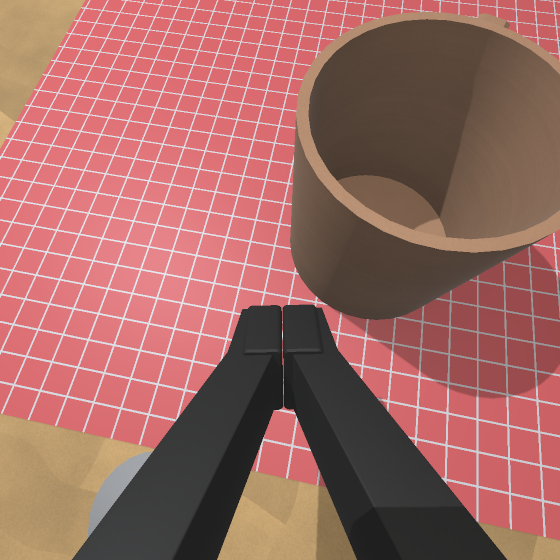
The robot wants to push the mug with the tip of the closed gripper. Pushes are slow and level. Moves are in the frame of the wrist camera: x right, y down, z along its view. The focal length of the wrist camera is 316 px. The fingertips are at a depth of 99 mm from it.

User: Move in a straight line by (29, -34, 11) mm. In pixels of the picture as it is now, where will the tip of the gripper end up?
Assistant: (365, 230)

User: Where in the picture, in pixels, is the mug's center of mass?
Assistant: (395, 196)

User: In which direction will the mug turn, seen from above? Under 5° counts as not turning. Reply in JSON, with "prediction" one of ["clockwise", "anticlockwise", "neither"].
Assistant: {"prediction": "neither"}
